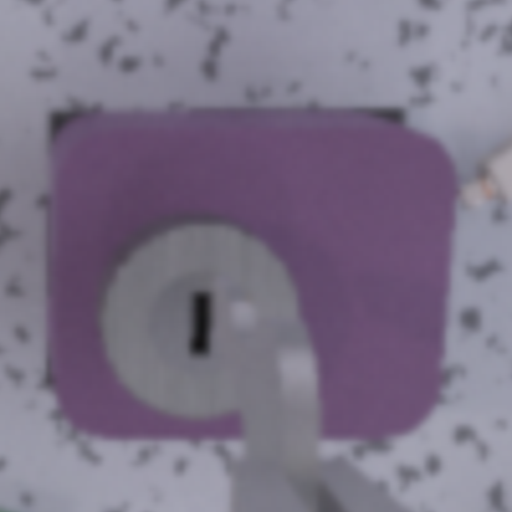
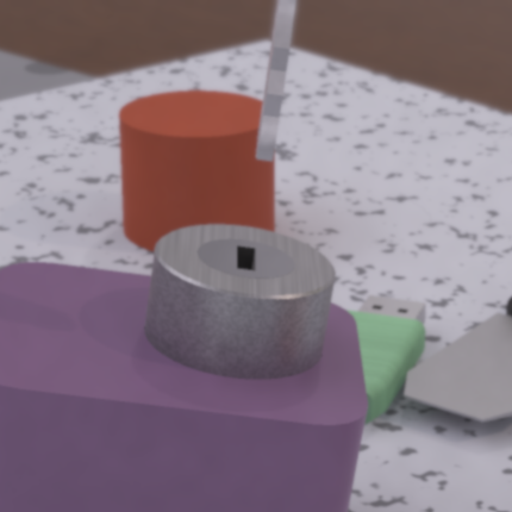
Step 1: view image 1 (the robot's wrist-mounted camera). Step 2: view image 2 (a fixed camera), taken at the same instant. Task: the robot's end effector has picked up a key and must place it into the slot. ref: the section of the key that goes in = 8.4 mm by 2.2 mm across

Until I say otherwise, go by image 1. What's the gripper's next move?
Tilt the key's rear end 11° toward the top of the picture, pivoting on its tip. Move the key 8 mm toward the bottom of the picture. Then slide it straight in.
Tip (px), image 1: [222, 287]
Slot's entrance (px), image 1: [201, 323]
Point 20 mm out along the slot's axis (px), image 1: [221, 356]
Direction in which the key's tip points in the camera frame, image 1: [0.00, -0.45, 0.89]
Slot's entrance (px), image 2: [246, 258]
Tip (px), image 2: [264, 158]
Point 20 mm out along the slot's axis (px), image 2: [265, 129]
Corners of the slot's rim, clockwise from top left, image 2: [237, 245], [255, 248], [255, 271], [236, 268]
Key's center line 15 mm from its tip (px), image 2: [279, 50]
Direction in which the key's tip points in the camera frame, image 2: [-0.16, 0.96, 0.23]
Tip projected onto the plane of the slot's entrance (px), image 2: [245, 280]
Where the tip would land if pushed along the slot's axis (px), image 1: [203, 263]
